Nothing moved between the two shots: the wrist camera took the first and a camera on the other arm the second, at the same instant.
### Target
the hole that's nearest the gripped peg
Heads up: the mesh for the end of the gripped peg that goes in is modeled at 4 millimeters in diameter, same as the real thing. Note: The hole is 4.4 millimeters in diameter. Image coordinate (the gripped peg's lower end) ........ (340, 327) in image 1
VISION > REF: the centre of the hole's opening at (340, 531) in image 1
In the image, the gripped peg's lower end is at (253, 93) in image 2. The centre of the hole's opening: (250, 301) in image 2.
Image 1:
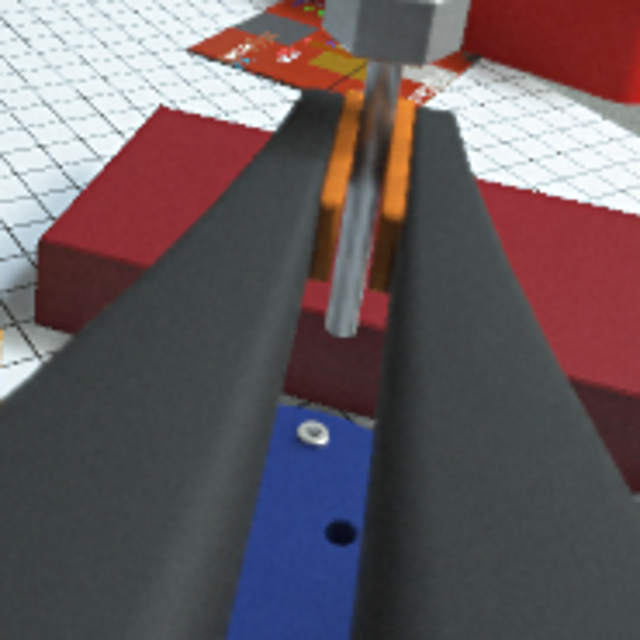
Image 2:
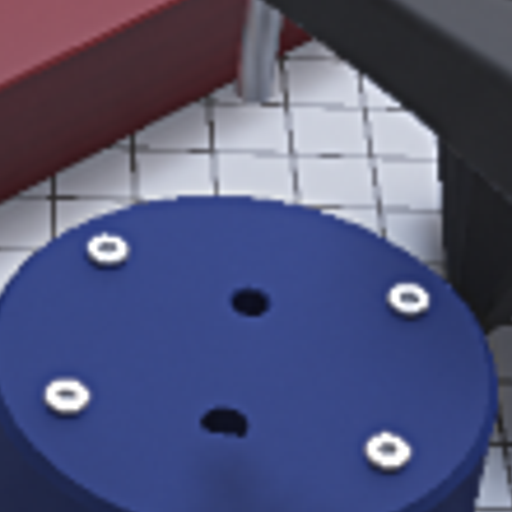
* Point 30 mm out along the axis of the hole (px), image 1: (372, 357)
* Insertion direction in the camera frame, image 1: [-0.11, 0.91, 0.40]
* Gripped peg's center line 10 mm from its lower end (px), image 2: (262, 18)
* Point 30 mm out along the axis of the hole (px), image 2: (276, 101)
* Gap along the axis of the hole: 33.6 mm
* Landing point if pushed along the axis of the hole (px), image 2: (225, 320)
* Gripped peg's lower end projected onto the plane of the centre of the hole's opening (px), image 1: (307, 524)
